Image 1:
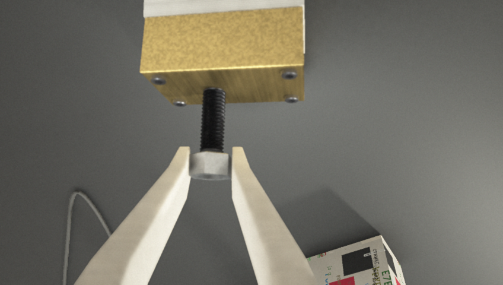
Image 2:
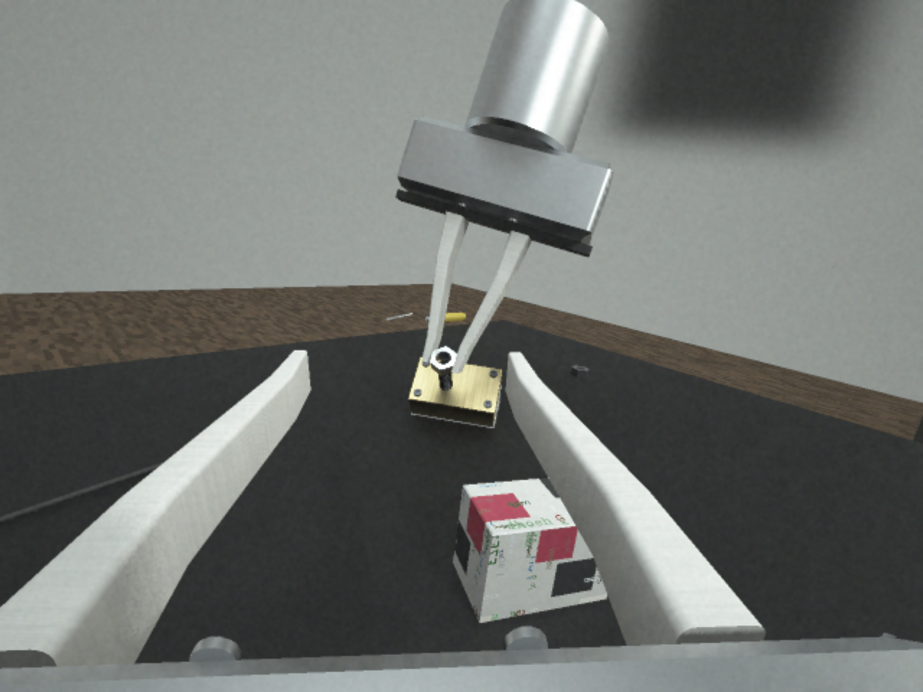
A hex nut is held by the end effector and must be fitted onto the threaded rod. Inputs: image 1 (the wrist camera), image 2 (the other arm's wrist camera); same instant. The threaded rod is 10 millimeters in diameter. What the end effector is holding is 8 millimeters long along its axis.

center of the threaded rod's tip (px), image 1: [211, 152]
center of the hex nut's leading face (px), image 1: [211, 156]
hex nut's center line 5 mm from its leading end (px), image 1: [210, 168]
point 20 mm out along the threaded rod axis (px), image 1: [209, 202]
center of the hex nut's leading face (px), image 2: [444, 364]
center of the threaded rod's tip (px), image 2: [444, 365]
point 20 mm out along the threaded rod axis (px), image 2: [442, 349]
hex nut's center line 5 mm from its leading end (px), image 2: [443, 360]
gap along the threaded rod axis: 1.5 mm
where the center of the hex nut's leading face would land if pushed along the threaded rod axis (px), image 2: [444, 365]
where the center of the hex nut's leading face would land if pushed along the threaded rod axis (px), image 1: [211, 152]
